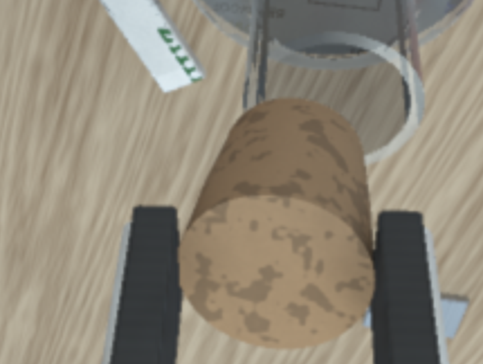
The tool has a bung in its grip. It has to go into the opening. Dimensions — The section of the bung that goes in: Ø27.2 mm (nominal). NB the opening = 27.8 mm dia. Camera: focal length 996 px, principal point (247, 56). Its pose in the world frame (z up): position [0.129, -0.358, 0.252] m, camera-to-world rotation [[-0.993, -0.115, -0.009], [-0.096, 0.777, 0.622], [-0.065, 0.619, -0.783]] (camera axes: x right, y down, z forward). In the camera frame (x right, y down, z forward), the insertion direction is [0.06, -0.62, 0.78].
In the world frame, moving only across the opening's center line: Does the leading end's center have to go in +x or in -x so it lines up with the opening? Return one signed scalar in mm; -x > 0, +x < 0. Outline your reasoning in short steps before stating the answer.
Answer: Move right ≈ 6.7 mm, along [-0.99, -0.12, 0.00]
Move away from the camera ≈ -1.1 mm, along [-0.12, 0.99, 0.00]
x: 6.7 × -0.99 + -1.1 × -0.12 = -6.5 mm
Final answer: +6.5
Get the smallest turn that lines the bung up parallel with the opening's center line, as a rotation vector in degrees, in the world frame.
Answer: [-9, -5, 0]
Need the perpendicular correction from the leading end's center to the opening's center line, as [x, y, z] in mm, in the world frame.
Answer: [-6.5, -1.9, 0.0]
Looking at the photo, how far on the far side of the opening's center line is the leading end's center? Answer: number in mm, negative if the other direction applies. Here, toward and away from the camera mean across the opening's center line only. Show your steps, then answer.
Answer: Leading end at (293, 157), opening at (333, 104)
Gap along the axis ≈ 12.7 mm
Pushed straight in, it lands at (295, 108)
Its miss has a component of 4.5 px away from the camera
Scale that way ≈ 4.18 px/mm
Offset = 4.5 / 4.18 = 1.1 mm
Final answer: +1.1
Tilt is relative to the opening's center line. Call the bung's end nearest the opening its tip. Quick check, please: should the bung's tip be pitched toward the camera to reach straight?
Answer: Yes
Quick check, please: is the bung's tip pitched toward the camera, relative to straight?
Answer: No
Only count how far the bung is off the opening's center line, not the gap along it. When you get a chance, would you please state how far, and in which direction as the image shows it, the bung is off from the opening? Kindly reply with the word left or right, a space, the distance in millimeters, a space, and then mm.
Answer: left 6.7 mm
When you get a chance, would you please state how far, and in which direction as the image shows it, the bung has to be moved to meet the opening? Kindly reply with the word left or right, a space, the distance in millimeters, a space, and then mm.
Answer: right 6.7 mm
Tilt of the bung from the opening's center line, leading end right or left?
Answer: Right
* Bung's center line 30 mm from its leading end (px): (274, 274)
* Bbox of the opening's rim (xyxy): [256, 43, 411, 160]
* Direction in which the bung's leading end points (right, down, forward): [0.13, -0.48, 0.87]
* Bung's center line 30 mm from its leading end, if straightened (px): (288, 299)
